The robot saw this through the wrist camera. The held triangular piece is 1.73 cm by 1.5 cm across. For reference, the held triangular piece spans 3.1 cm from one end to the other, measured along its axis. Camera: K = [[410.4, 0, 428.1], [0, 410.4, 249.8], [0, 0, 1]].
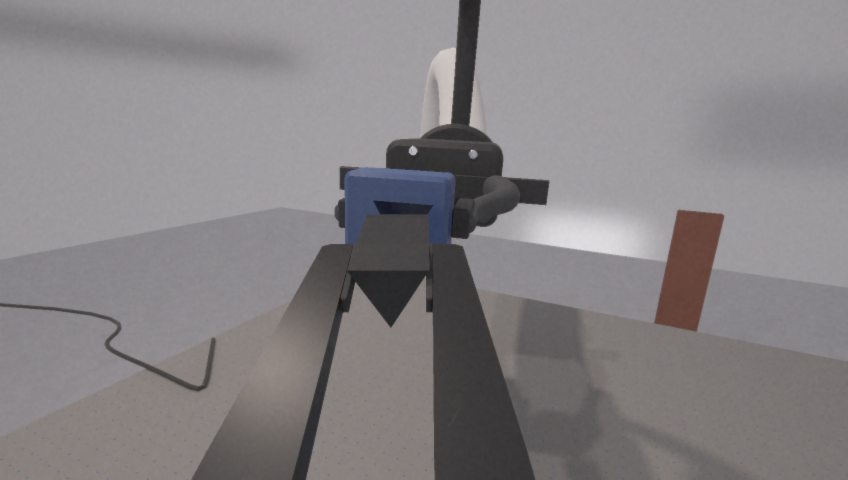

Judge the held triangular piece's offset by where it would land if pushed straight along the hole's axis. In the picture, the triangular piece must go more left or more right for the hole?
More left

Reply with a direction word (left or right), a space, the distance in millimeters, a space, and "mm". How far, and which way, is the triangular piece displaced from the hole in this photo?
right 2 mm

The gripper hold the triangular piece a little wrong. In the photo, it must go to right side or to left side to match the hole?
Left side

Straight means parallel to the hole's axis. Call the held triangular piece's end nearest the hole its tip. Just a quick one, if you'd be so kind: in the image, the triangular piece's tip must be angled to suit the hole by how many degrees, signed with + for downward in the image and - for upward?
+11°

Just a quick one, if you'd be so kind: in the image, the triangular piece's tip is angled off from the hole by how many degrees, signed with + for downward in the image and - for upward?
-11°

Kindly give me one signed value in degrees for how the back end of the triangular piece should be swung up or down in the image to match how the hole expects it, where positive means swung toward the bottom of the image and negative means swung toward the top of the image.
-11°

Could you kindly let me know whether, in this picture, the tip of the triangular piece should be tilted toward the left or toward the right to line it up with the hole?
The tip should be tilted toward the right.

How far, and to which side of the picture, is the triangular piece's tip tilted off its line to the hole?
9° to the left

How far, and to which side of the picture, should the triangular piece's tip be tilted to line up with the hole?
9° to the right

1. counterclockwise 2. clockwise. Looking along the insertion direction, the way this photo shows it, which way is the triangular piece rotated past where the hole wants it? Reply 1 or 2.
1

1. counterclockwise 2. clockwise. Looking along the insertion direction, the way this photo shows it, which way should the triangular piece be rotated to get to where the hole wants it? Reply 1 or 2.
2
